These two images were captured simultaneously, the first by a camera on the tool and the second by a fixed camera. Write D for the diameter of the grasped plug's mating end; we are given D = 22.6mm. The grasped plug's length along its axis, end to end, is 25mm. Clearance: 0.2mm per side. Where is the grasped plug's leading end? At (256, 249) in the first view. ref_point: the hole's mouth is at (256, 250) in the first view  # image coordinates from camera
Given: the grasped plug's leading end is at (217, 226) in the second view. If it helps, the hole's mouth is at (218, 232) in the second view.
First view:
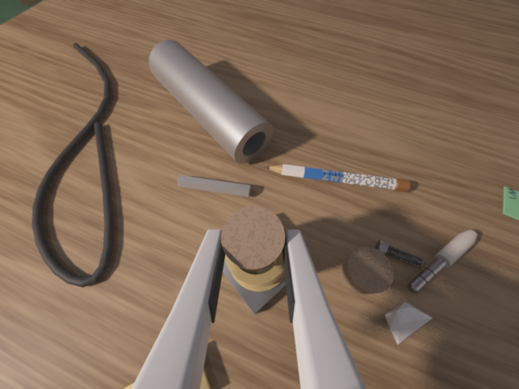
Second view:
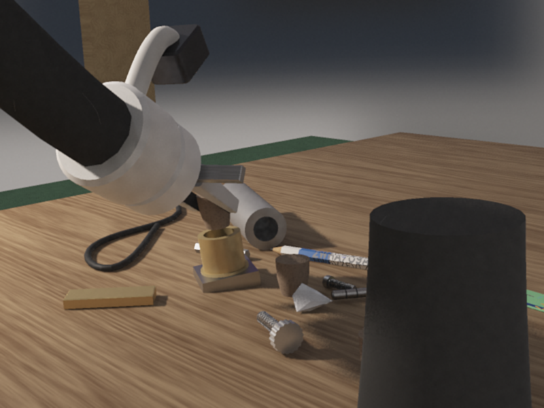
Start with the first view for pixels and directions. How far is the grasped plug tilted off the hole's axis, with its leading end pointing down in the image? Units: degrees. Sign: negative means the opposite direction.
0
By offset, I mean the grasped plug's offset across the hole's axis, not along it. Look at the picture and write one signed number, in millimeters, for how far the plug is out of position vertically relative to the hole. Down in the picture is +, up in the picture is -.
+1 mm
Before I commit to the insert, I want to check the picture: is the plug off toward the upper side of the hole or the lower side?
It's off toward the lower side in the picture.
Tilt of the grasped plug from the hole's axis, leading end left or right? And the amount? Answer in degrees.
0°
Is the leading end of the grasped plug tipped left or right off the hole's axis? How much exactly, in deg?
0°
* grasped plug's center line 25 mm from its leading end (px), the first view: (252, 235)
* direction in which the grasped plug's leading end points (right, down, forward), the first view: [0.04, 0.41, 0.91]
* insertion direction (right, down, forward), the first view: [0.05, 0.41, 0.91]
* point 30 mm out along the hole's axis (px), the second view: (212, 193)
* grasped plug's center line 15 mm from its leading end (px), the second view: (214, 206)
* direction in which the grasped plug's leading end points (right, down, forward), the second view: [0.13, 0.96, 0.26]
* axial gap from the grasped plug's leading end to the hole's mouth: 5 mm
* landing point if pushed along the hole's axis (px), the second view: (219, 233)
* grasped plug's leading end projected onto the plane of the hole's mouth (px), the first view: (257, 251)
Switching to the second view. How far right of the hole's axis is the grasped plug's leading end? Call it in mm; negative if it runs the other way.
0
